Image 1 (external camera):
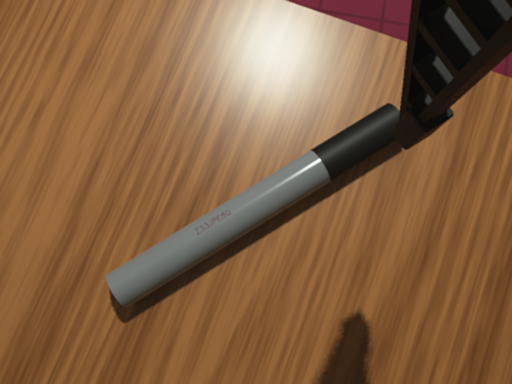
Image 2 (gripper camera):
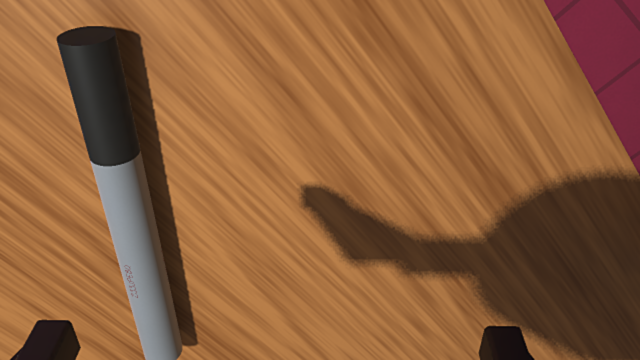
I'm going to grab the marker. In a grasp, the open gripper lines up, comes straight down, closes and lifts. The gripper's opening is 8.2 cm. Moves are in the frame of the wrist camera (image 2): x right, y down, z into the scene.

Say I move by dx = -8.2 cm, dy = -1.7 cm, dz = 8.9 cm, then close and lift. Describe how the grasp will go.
It's held firmly, and lifts cleanly.

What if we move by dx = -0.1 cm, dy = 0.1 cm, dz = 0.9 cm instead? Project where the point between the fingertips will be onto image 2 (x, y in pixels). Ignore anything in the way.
(277, 331)

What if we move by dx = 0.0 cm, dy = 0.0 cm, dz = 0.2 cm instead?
(278, 335)

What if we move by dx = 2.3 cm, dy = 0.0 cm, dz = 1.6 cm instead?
(382, 317)
